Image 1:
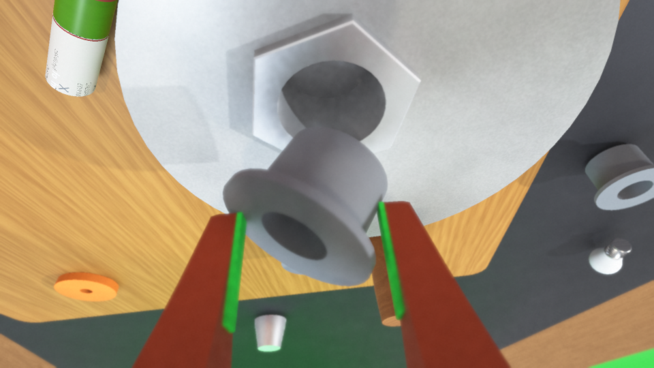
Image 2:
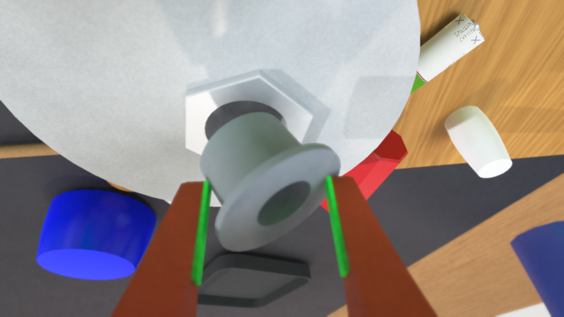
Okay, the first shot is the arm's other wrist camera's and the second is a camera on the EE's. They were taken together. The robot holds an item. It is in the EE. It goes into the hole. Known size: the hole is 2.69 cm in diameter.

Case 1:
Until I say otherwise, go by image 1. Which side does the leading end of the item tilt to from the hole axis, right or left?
right

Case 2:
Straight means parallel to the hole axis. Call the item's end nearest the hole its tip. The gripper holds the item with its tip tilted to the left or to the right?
The tip is tilted to the right.

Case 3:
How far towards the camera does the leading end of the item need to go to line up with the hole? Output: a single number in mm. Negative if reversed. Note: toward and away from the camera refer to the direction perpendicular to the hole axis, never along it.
7.0

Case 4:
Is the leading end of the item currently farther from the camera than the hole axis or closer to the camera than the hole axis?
farther
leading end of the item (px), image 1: [336, 170]
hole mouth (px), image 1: [331, 110]
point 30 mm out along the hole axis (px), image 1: [342, 208]
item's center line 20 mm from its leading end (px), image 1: [294, 236]
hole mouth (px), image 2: [247, 133]
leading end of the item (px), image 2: [244, 150]
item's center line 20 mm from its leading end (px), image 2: [284, 203]
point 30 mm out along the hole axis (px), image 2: [245, 215]
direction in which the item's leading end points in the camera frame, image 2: [-0.56, -0.65, 0.51]
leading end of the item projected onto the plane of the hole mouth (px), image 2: [245, 117]
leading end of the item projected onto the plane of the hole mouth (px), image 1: [332, 131]
